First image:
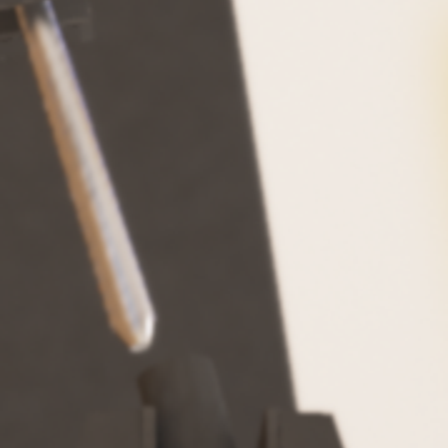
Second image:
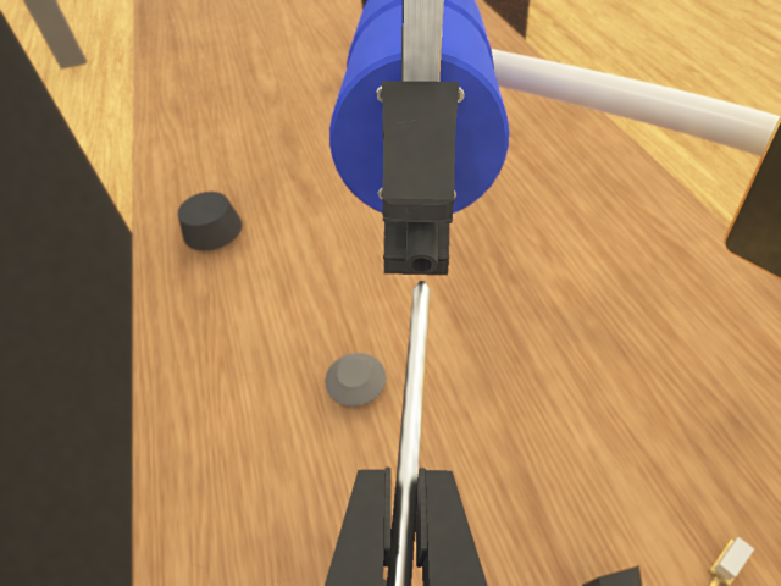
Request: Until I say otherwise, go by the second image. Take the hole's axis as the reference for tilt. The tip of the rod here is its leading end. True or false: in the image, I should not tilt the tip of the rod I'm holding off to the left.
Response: False
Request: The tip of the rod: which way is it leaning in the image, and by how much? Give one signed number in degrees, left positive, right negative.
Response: -3°
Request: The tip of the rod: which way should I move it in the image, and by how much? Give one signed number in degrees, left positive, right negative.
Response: 3°
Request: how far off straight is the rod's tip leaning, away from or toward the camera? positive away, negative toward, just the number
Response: -3°
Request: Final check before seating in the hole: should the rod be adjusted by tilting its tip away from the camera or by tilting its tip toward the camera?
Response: It should be adjusted by tilting its tip 3° away from the camera.
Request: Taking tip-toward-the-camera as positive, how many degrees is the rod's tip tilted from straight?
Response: 3 degrees
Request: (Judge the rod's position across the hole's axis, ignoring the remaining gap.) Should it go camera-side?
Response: Yes.
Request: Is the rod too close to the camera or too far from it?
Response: Too far
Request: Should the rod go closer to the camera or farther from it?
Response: Closer
